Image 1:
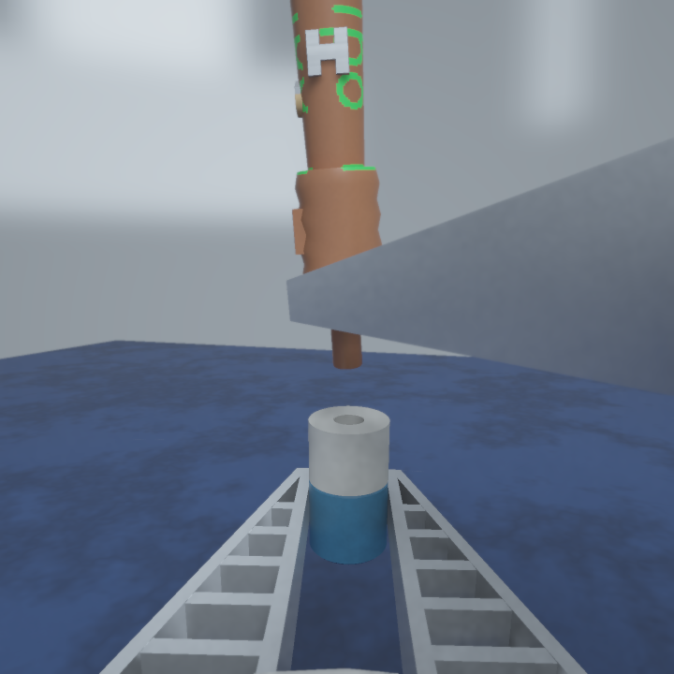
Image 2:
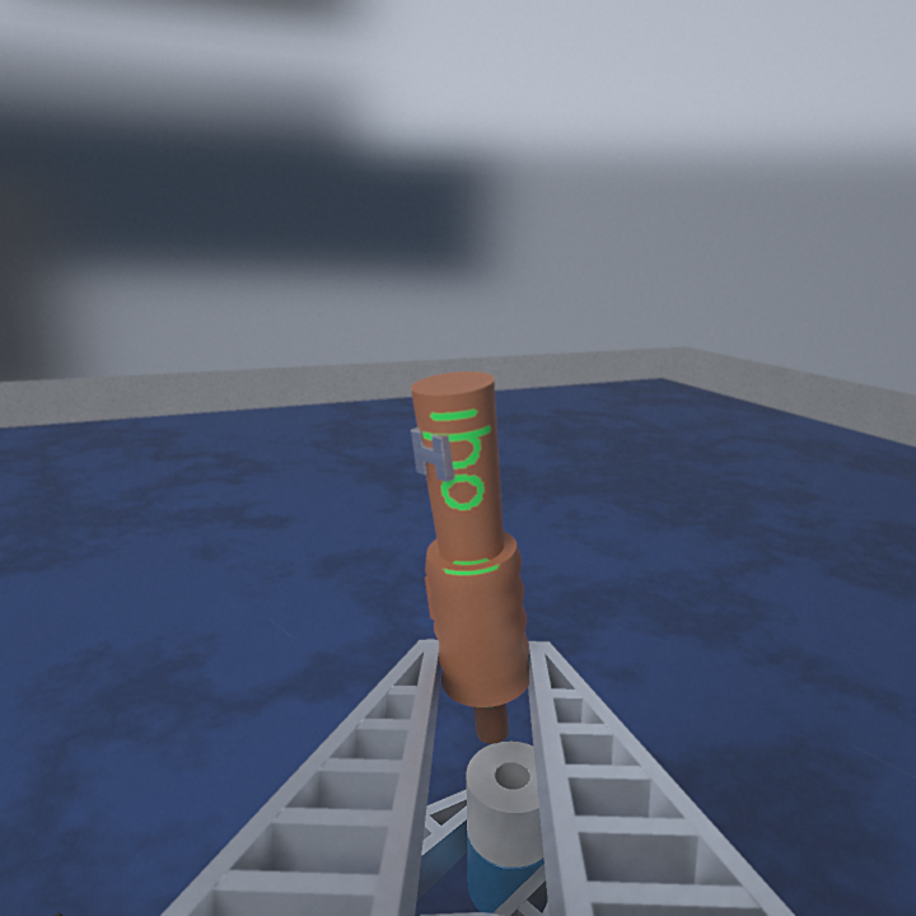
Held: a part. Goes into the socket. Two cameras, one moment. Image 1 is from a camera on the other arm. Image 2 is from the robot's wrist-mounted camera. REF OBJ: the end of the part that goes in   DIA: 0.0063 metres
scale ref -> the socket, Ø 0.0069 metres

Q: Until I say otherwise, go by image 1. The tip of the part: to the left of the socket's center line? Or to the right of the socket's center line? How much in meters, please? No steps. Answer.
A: Left, 0.0004 m

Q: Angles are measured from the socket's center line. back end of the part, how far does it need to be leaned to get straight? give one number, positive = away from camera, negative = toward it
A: +4°

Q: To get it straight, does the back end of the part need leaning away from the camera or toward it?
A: Away from the camera

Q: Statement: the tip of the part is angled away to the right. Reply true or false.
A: true

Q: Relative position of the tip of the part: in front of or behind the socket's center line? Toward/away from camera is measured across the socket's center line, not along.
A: In front

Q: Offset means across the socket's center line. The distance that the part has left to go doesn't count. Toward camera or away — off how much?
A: 5.4 mm toward the camera.

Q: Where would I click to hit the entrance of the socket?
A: (349, 419)

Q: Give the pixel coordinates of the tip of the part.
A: (347, 364)

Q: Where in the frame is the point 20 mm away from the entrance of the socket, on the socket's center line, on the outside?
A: (349, 333)

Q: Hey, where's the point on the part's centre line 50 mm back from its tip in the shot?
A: (332, 112)

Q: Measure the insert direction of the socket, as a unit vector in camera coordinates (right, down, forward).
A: [0.00, 0.98, 0.19]

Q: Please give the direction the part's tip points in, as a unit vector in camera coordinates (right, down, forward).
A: [0.06, 0.96, 0.26]

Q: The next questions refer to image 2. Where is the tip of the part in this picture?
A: (492, 732)

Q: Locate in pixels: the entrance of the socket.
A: (512, 775)

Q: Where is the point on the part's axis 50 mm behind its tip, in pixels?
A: (465, 492)

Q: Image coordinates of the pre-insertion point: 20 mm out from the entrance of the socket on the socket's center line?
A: (513, 694)

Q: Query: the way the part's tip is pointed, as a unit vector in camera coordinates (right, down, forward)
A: [0.11, 0.93, 0.36]

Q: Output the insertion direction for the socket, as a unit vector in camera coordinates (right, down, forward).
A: [0.02, 0.93, 0.36]

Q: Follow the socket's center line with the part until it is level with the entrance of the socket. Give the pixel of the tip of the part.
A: (492, 789)

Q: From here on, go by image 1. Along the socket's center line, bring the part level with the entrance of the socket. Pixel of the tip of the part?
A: (347, 427)

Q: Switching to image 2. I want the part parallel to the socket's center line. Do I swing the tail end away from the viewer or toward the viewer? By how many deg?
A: 0°

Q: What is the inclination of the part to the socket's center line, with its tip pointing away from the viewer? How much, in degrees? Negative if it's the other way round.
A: 0

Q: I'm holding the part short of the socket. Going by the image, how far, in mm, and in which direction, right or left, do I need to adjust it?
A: 3.8 mm, right
